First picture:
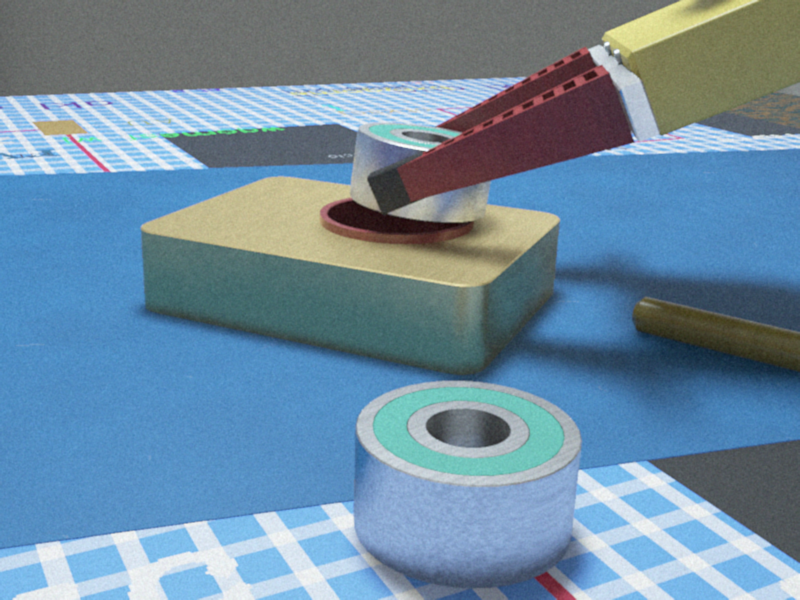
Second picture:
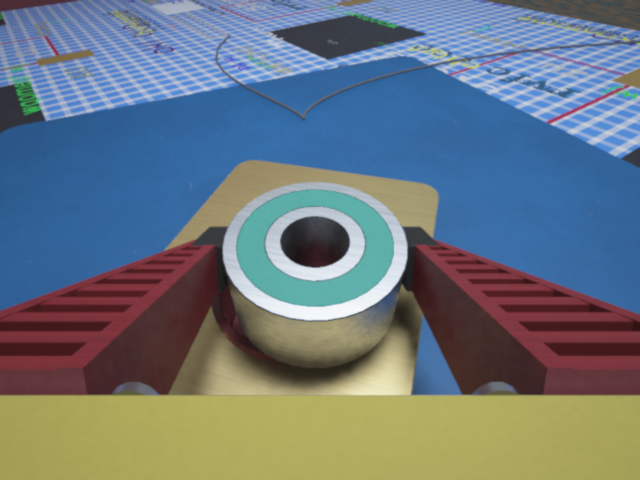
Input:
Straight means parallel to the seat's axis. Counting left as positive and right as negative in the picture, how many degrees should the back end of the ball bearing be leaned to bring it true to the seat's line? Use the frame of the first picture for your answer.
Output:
6°
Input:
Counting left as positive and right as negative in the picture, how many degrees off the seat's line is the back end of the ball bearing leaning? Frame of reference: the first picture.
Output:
-6°
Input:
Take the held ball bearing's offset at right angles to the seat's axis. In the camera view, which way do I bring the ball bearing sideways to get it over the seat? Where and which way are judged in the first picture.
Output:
To the left
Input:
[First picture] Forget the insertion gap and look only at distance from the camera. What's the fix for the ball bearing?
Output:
Move it toward the camera.
